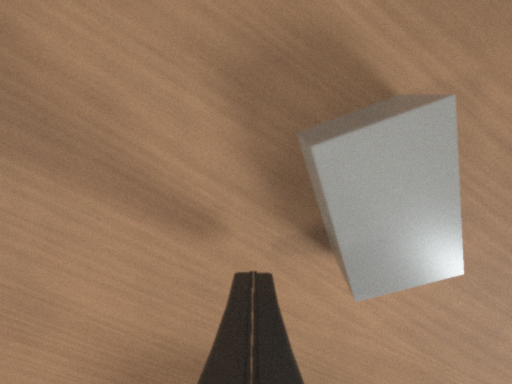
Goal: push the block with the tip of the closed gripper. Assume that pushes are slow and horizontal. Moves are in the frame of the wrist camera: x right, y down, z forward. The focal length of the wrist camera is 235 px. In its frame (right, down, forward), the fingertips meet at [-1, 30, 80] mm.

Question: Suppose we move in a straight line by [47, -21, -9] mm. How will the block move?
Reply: It slides, and turns counterclockwise by about 45° (seen from above).

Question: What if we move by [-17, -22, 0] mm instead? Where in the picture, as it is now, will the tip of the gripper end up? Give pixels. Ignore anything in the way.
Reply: [202, 213]

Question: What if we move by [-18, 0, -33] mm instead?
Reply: [159, 340]
